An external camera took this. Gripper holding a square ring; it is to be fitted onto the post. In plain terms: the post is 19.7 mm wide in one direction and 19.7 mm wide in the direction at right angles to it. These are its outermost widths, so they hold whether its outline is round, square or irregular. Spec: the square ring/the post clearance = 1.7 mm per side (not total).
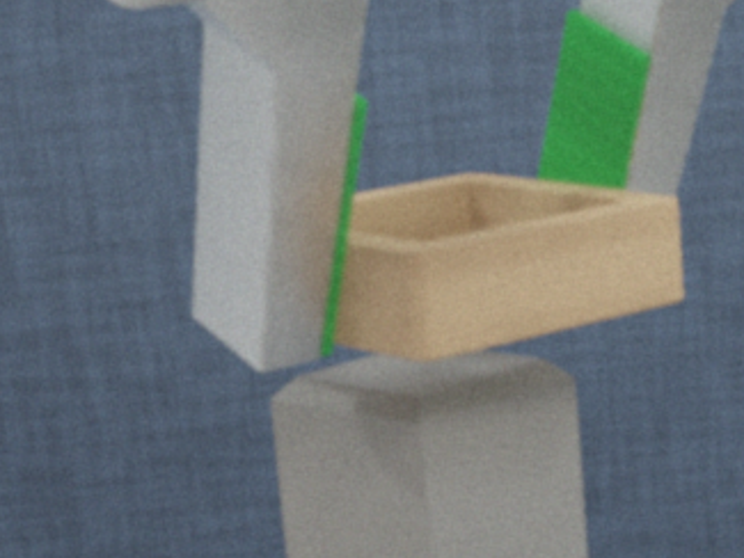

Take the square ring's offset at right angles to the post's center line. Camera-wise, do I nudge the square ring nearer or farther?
farther
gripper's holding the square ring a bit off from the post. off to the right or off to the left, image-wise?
to the right
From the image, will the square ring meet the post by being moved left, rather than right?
Yes
